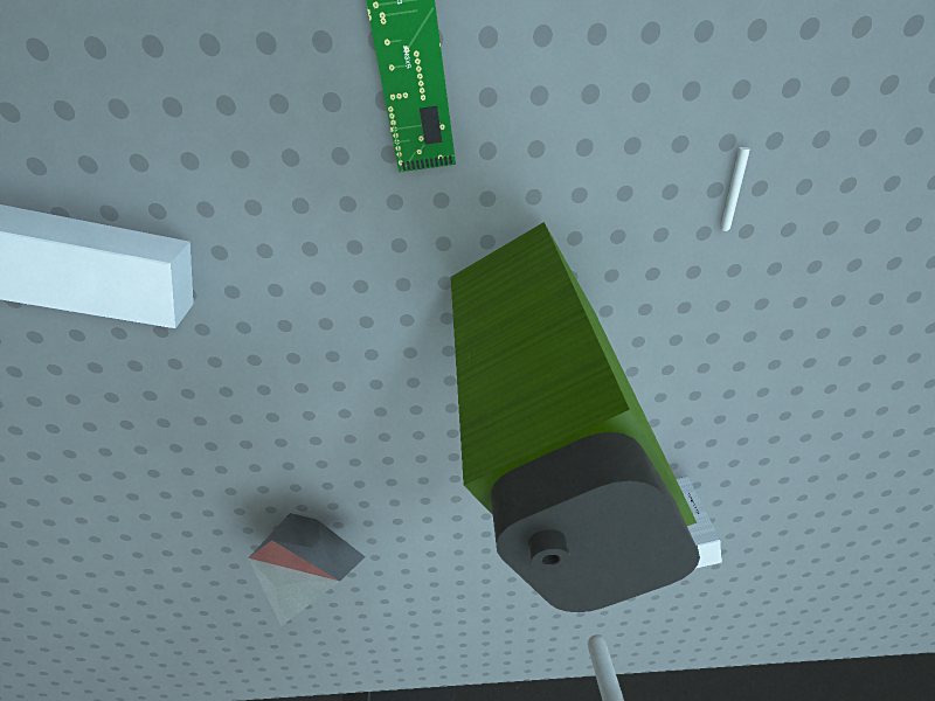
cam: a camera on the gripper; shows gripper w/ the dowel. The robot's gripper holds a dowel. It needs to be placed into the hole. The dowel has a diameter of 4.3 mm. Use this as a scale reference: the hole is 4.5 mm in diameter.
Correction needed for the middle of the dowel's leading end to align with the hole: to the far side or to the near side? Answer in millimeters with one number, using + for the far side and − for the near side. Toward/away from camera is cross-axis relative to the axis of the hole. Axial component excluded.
-3

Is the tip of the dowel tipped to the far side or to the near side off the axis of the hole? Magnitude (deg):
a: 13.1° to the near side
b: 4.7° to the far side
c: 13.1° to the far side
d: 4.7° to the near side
c
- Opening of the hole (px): (550, 560)
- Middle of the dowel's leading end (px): (594, 637)
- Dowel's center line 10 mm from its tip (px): (606, 678)
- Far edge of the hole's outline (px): (552, 565)
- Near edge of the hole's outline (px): (549, 555)
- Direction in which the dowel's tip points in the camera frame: [-0.04, -0.38, 0.92]
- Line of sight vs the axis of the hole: 58.7°
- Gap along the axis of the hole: 19 mm
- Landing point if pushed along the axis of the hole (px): (575, 561)
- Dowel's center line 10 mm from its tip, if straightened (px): (606, 684)
